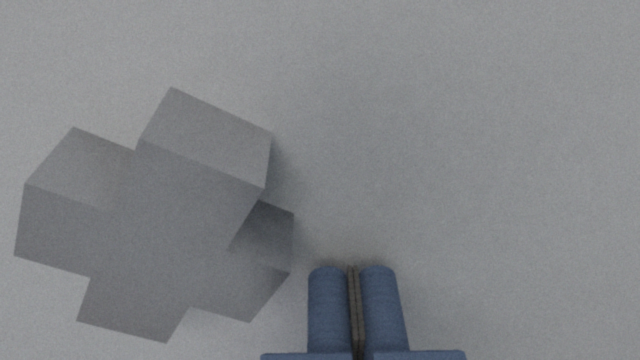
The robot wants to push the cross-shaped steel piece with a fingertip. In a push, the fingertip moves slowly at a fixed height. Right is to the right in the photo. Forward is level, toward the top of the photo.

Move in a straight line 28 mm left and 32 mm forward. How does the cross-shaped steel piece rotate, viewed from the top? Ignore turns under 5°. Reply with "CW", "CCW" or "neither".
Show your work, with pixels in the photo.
The push goes from (351, 283) to (254, 211).
In the photo, it goes mostly left.
The center of mass is at (168, 232). Projected to the push's height, it's at (172, 221).
The push's line passes above the center of mass.
Pushing left, above the center of mass, turns it counterclockwise.
Answer: CCW

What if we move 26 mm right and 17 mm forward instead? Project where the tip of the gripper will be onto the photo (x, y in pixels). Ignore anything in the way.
(441, 246)

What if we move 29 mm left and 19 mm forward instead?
(253, 245)

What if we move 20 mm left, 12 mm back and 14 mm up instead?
(289, 344)
